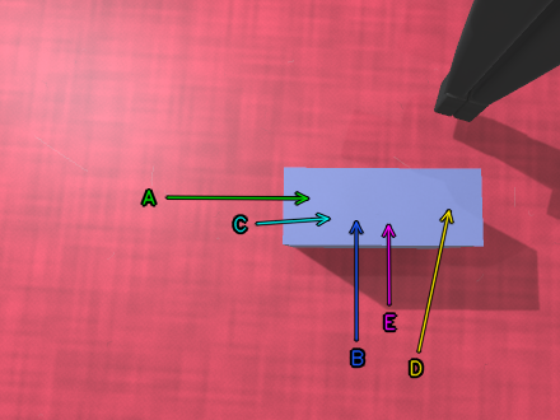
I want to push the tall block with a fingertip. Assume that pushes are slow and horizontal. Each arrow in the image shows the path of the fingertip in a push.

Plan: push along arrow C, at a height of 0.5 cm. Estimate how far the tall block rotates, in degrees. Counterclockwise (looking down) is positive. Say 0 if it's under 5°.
0

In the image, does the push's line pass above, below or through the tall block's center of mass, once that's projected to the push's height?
Through it

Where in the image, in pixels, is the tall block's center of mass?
(371, 215)

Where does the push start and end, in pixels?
From (257, 223) to (328, 218)
